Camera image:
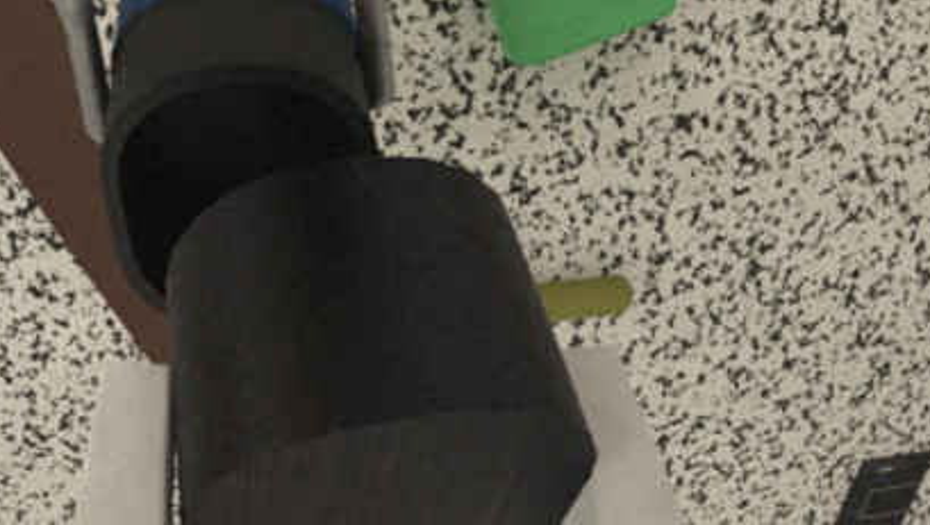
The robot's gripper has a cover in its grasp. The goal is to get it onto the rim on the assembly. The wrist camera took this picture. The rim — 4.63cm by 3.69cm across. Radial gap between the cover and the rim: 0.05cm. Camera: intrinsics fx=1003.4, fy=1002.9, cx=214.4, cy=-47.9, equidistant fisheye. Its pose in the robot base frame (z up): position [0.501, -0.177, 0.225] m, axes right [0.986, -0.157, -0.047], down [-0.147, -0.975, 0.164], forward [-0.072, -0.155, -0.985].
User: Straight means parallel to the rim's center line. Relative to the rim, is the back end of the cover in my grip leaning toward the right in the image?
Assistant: Yes

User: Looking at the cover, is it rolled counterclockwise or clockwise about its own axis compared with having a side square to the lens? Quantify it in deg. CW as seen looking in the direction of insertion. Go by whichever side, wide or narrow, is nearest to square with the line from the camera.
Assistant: 12° clockwise

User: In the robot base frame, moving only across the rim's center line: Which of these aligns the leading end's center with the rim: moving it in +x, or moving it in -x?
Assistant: -x

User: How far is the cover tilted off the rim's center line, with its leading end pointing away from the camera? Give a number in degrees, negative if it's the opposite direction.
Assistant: -9

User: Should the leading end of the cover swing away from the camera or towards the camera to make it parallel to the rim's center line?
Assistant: away

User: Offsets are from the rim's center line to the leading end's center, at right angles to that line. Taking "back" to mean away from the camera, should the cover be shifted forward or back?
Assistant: forward

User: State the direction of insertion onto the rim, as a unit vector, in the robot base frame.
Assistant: [0.00, 0.26, -0.97]

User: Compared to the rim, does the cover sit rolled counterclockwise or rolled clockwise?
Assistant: clockwise

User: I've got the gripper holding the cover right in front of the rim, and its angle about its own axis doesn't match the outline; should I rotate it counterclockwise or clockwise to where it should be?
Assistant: Rotate it 6° counterclockwise.

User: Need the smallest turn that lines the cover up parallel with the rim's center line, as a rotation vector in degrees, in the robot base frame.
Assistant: [-9, -3, -1]

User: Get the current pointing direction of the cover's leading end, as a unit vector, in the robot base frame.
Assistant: [-0.06, 0.40, -0.91]

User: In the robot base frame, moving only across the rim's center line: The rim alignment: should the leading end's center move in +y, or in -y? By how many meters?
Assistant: 0.0048 m +y

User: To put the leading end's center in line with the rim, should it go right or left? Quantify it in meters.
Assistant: 0.0110 m left

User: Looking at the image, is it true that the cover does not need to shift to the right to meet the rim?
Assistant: Yes

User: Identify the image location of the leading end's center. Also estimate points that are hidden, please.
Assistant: (338, 302)

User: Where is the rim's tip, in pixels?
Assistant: (245, 211)

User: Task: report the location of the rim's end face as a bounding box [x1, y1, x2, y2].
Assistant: [100, 64, 383, 331]

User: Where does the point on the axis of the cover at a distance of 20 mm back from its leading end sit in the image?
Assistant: (365, 437)

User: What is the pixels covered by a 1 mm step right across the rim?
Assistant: 7.5

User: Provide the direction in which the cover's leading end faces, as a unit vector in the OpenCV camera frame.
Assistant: [-0.07, -0.53, 0.84]

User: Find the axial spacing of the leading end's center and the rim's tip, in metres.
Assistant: 0.0145

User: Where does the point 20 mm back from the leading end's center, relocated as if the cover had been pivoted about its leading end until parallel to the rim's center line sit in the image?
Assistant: (354, 424)

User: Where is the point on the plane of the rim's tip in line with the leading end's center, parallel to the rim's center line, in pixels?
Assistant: (328, 229)

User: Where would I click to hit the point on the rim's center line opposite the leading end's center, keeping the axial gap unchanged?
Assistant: (247, 285)
